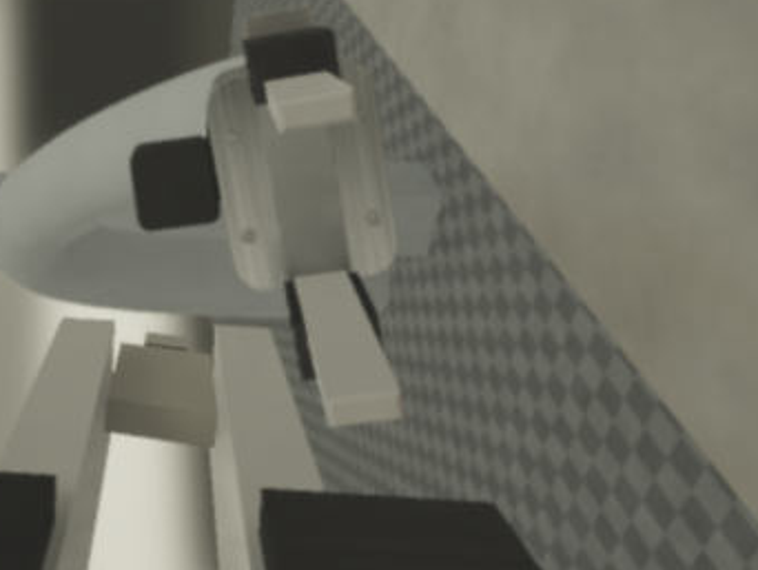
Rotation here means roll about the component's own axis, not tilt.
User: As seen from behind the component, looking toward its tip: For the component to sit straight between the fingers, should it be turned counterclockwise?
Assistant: Yes

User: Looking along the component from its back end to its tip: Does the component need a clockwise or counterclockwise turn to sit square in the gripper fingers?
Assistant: Counterclockwise

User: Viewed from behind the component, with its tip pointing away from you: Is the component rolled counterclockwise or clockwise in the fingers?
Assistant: Clockwise
